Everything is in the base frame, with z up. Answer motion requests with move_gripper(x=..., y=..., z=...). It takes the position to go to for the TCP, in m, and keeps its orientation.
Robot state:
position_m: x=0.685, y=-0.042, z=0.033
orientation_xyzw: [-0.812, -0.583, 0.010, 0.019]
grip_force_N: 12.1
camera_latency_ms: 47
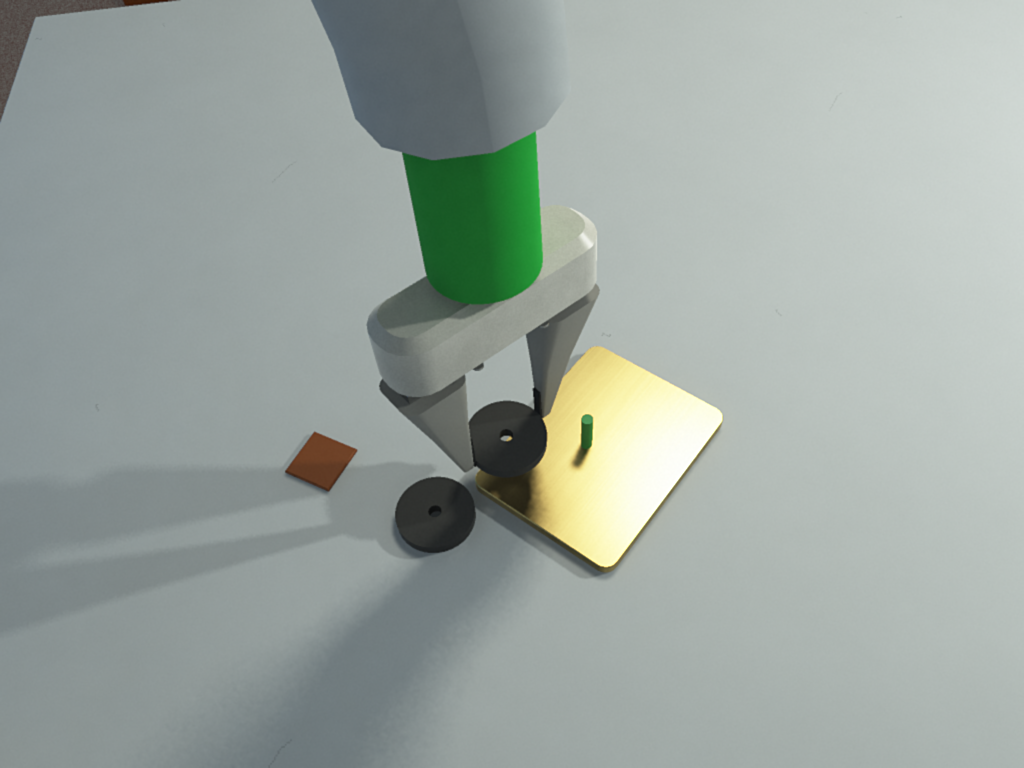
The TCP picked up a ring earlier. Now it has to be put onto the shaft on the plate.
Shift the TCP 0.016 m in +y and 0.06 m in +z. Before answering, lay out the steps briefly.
Now at x=0.685, y=-0.042, z=0.033
Move by x=0.000, y=0.016, z=0.060
x: 0.685 + 0.000 = 0.685
y: -0.042 + 0.016 = -0.026
z: 0.033 + 0.060 = 0.093
Answer: move_gripper(x=0.685, y=-0.026, z=0.093)

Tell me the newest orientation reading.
[-0.812, -0.583, 0.010, 0.019]

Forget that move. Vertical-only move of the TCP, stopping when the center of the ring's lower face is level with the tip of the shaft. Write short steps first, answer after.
Now at x=0.685, y=-0.042, z=0.033
Move by x=0.000, y=0.000, z=-0.003
x: 0.685 + 0.000 = 0.685
y: -0.042 + 0.000 = -0.042
z: 0.033 - 0.003 = 0.030
Answer: move_gripper(x=0.685, y=-0.042, z=0.030)
